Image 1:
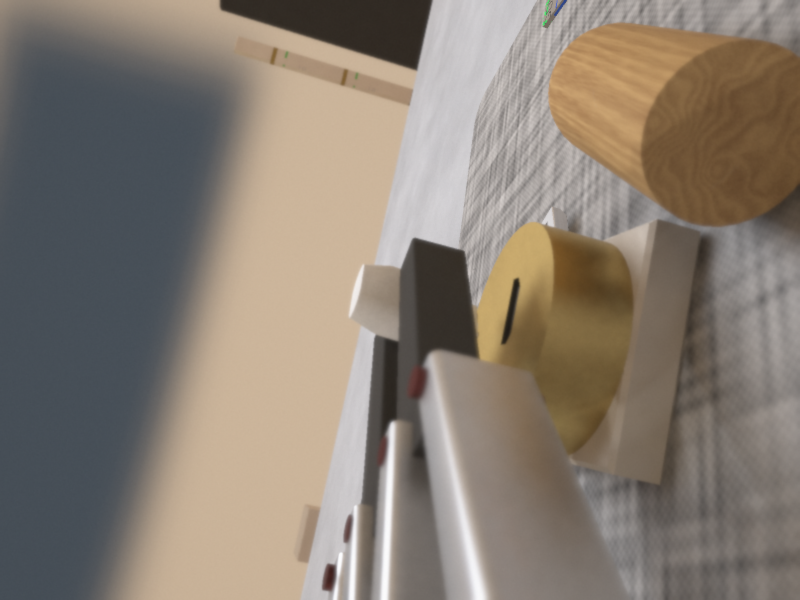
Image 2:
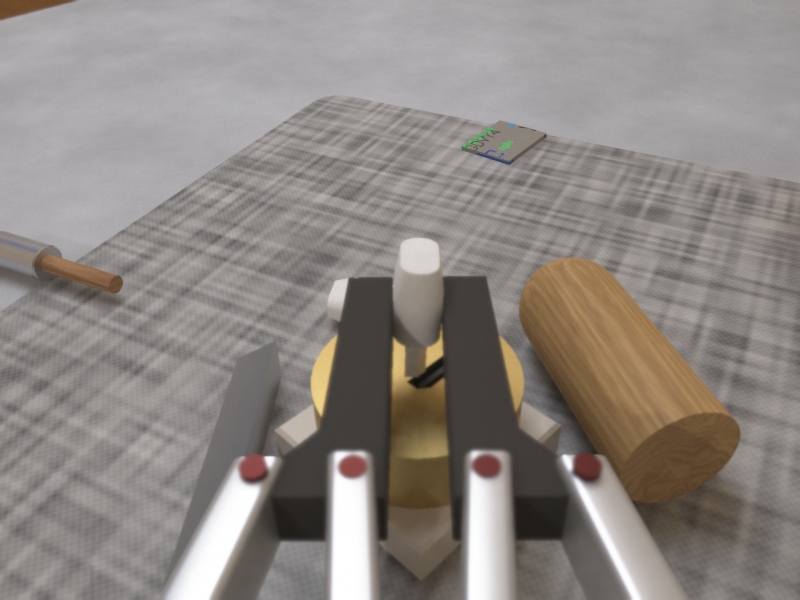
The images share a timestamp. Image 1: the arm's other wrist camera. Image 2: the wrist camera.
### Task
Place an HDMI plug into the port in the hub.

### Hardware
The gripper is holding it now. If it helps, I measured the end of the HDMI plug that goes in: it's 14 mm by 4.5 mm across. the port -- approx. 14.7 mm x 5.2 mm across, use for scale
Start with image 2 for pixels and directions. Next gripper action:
Tilt the HDMI plug's rear end 3 degrees left and 2 degrees to the near side, pivoting on its leading end. Twist it 44 degrees clockwise, as seen from its rear end. Shift the HDMI plug 5.0 mm right and 2.6 mm to the far side. Then guide it straight in.
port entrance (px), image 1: (511, 310)
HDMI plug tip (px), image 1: (473, 327)
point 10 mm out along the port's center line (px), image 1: (467, 299)
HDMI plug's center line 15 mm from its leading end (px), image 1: (408, 307)
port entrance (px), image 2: (437, 371)
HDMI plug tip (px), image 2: (414, 356)
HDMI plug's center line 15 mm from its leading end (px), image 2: (417, 301)
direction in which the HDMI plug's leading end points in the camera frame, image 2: [-0.03, 0.81, 0.58]
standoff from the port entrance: 6.8 mm
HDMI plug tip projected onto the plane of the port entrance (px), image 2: (415, 378)
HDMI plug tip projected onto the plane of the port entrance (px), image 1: (503, 335)

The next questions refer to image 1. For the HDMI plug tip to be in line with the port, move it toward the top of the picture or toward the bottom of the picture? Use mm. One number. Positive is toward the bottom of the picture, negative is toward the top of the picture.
-5.5

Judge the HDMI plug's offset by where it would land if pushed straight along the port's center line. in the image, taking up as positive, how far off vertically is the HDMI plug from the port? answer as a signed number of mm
-5.5 mm

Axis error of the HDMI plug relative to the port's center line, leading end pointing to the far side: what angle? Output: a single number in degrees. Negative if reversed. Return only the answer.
0
